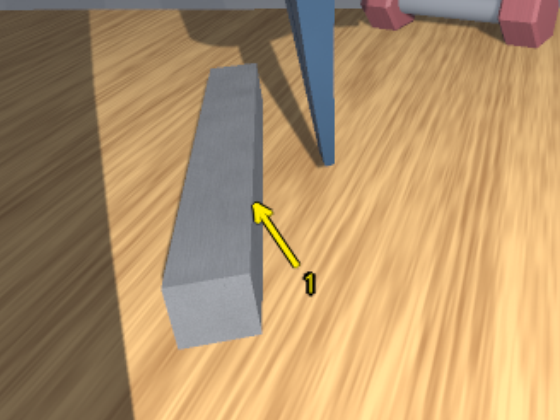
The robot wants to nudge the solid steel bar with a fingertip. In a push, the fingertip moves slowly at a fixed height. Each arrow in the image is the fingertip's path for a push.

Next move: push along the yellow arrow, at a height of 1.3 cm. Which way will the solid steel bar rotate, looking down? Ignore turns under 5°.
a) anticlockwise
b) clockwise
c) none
c
